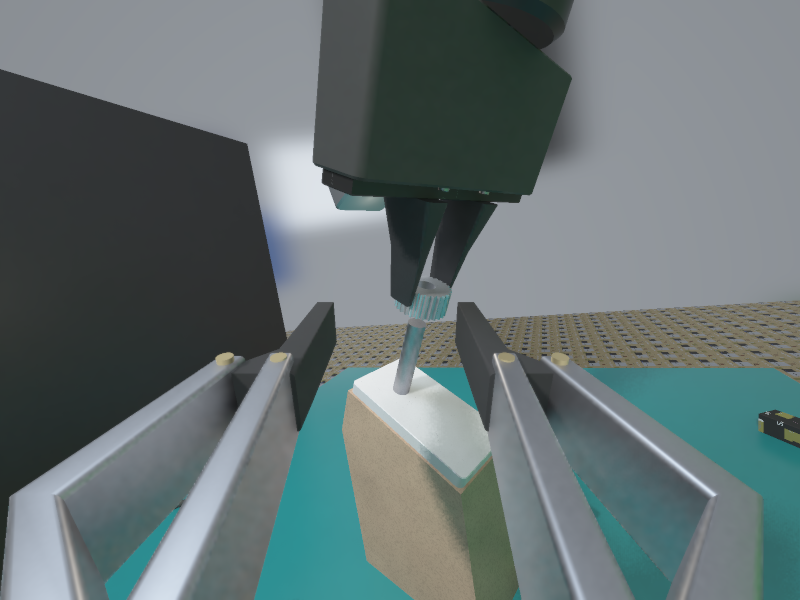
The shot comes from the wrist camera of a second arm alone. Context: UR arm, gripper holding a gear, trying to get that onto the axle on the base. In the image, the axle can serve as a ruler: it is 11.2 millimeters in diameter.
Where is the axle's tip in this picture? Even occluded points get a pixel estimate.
(417, 322)
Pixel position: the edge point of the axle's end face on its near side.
(416, 327)
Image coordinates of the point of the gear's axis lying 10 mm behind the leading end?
(423, 291)
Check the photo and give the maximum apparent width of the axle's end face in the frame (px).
19 px
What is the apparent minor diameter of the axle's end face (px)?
9 px
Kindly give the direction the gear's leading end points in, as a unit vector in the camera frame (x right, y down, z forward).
[-0.19, 0.89, 0.42]
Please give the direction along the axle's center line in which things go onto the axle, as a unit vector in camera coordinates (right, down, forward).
[-0.19, 0.89, 0.42]
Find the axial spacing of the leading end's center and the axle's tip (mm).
10.7 mm
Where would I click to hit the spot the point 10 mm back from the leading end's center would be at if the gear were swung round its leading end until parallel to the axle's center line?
(423, 291)
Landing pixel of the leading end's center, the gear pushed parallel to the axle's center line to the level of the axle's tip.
(416, 323)
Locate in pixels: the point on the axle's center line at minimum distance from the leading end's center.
(420, 307)
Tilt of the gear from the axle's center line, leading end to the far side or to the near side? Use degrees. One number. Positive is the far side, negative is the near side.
0
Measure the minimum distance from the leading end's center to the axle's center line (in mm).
0.7 mm
